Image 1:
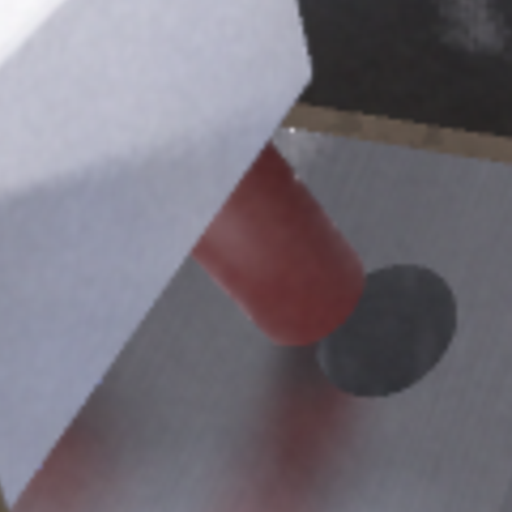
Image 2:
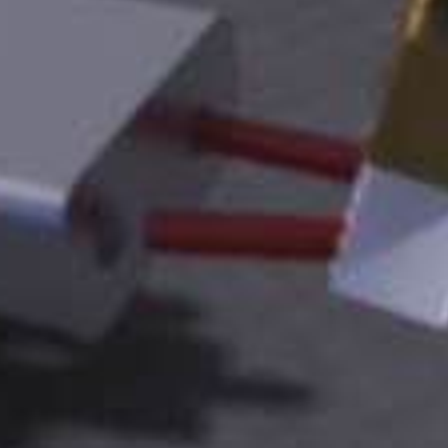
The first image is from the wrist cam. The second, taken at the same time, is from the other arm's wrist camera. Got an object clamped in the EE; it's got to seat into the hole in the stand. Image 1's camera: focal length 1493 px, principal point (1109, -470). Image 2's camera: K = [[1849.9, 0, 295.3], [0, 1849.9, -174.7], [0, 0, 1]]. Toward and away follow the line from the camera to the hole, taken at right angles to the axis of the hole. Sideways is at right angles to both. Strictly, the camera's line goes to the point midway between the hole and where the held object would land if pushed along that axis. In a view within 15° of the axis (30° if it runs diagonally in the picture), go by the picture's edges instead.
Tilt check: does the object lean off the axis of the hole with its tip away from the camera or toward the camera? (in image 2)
Toward
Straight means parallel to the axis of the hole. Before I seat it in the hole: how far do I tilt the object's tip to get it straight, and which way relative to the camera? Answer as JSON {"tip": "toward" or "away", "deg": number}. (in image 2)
{"tip": "away", "deg": 8}
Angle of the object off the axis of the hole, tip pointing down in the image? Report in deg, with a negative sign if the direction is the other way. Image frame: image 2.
+10
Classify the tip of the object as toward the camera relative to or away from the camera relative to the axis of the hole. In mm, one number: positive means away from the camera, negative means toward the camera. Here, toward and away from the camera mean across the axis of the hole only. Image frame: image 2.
+4
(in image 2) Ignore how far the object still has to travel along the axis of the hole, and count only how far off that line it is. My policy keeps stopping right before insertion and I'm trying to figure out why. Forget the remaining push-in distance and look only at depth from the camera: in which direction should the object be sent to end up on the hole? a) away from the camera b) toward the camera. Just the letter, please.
b
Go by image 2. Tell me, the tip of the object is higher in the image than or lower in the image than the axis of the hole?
Higher
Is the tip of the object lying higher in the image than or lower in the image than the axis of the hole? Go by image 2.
Higher
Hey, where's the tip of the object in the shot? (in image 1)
(314, 295)
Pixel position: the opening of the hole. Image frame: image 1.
(388, 329)
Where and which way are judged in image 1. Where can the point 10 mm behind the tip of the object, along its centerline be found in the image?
(265, 237)
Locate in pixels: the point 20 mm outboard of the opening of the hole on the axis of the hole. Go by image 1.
(362, 212)
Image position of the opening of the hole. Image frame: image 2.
(110, 243)
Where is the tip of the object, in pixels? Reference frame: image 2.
(149, 230)
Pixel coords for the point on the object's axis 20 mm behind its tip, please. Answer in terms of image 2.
(261, 235)
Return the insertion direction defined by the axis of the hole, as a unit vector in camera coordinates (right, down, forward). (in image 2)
[-0.91, -0.12, 0.41]
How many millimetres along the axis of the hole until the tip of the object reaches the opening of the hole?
5 mm
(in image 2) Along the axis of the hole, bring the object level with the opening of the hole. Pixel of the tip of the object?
(124, 224)
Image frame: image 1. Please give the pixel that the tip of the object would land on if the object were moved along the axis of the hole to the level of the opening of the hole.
(322, 321)
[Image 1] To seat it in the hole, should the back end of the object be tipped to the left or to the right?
right
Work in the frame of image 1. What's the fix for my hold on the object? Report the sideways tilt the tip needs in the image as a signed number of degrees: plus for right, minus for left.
-11°
